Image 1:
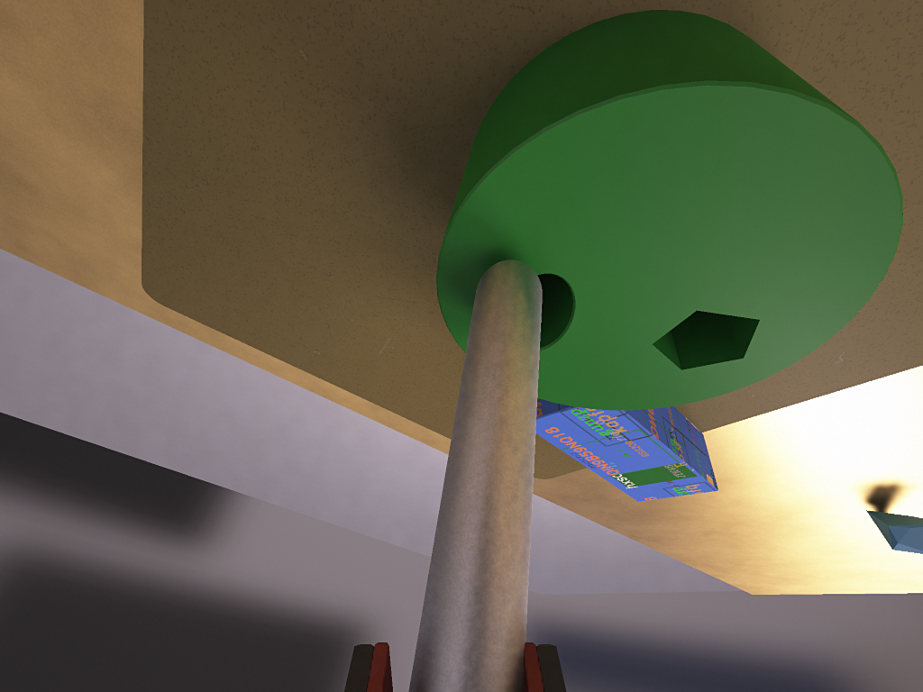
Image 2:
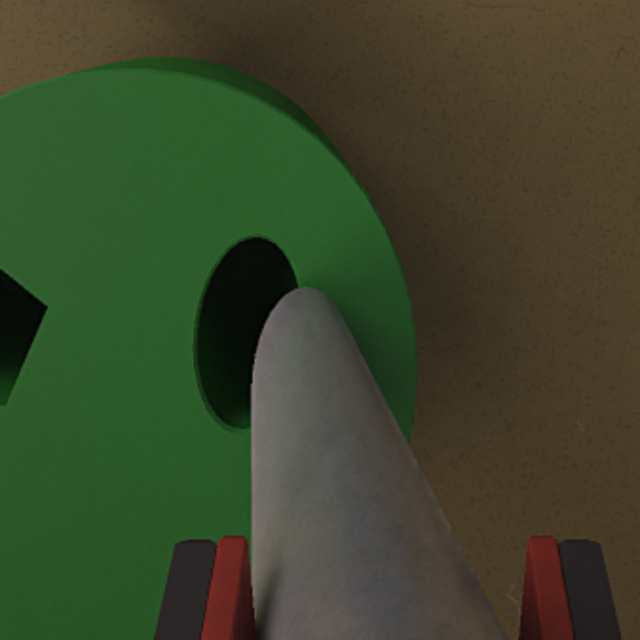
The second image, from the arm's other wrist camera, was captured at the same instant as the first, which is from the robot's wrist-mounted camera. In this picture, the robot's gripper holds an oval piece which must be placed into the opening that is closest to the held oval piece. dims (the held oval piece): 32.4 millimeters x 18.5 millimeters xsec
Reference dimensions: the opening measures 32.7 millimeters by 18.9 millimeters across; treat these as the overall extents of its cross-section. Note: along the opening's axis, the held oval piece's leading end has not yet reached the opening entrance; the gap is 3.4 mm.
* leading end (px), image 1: [507, 301]
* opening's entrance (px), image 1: [538, 316]
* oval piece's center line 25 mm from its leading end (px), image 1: [499, 379]
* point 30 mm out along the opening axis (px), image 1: [535, 401]
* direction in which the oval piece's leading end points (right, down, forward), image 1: [0.16, -0.83, 0.54]
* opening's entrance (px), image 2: [250, 332]
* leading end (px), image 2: [304, 386]
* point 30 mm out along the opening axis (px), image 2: [249, 407]
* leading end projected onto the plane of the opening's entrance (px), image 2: [303, 378]
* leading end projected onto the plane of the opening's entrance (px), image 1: [508, 292]
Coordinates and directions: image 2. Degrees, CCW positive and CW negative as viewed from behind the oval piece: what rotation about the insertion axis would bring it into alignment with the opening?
-3.1°
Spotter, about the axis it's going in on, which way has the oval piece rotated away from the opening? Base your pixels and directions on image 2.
Counterclockwise
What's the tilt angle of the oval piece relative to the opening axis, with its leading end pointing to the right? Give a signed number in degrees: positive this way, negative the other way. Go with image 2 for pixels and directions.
-0.6
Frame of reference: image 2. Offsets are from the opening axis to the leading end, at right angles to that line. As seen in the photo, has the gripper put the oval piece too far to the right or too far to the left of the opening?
It has put it too far to the right.
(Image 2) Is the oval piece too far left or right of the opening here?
right
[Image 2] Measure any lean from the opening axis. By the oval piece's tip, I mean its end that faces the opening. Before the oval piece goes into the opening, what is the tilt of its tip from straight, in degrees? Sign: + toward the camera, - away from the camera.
-7.6°
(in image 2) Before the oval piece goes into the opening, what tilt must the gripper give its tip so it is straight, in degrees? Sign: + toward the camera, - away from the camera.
+7.6°
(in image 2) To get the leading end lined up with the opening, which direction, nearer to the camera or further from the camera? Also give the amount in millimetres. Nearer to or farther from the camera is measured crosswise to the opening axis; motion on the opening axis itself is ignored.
9.2 mm nearer
